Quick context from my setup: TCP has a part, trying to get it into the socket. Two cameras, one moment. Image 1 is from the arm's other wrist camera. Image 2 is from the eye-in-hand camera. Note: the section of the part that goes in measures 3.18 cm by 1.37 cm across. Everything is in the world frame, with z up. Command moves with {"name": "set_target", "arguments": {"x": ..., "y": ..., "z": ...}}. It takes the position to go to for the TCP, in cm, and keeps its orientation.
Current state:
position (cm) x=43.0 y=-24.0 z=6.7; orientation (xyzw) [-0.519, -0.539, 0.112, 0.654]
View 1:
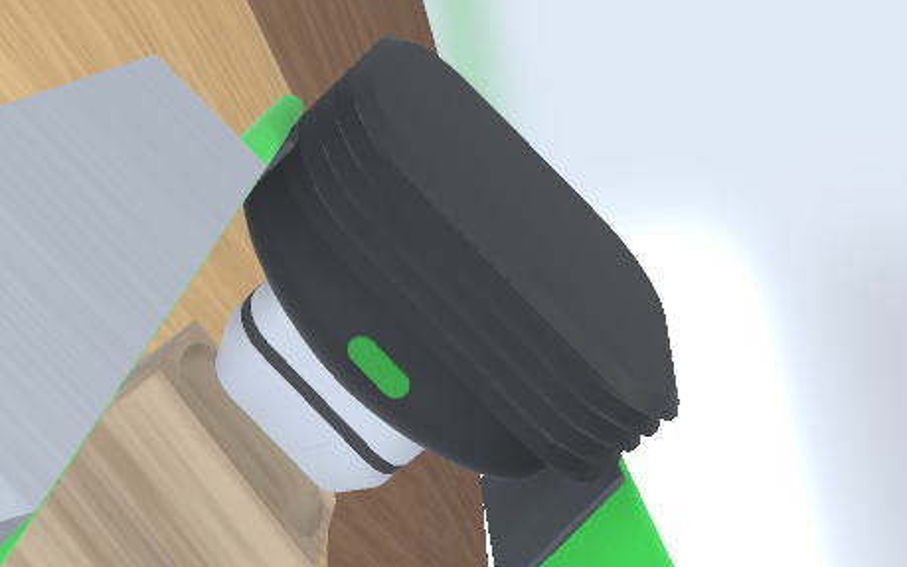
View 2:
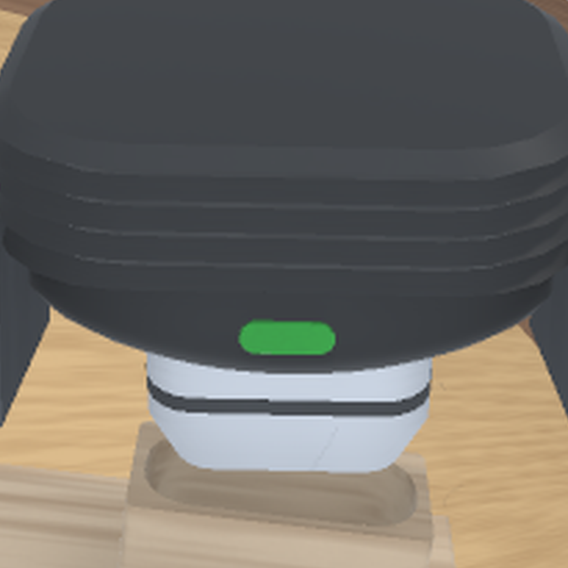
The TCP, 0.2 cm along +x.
{"name": "set_target", "arguments": {"x": 43.2, "y": -24.0, "z": 6.7}}
